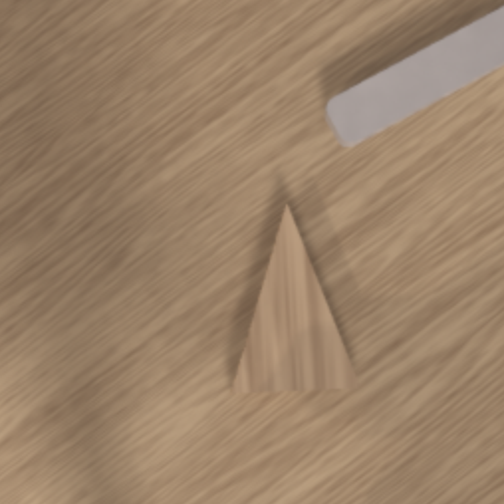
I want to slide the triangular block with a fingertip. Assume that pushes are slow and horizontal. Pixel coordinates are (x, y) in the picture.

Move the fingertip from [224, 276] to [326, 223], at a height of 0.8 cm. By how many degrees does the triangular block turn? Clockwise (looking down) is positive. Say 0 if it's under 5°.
26

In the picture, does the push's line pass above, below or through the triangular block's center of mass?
Above it

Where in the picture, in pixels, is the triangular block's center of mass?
[291, 328]
